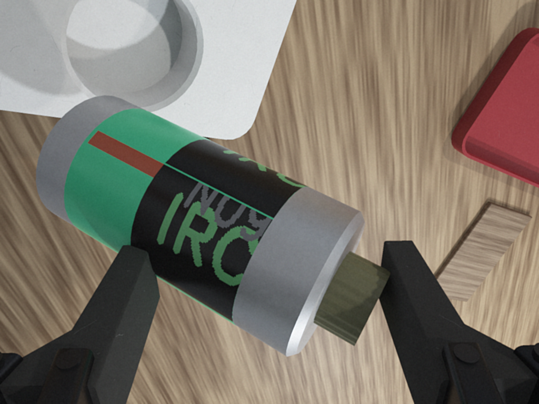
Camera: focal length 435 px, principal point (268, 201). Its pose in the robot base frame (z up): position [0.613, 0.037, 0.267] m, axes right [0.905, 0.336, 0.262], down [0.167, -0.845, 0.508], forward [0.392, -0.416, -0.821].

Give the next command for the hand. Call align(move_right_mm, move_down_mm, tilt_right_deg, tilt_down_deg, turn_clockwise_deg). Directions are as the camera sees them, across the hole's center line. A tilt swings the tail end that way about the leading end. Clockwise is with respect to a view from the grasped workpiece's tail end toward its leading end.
align(29.4, -22.4, -30, -9, 0)
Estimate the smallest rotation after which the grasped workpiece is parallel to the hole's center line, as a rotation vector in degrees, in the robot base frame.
[3, -32, -1]
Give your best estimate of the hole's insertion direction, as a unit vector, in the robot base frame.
[-0.26, 0.00, -0.97]
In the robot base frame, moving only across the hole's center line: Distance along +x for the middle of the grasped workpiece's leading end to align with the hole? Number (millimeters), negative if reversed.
17.9
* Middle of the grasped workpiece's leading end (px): (90, 156)
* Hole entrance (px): (137, 48)
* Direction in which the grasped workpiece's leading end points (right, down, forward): [-0.85, -0.43, 0.30]
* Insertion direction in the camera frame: [-0.49, -0.53, 0.69]
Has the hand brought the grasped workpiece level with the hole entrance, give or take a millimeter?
No
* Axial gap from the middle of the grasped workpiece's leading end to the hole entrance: 31.6 mm
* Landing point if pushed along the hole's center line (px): (73, 118)
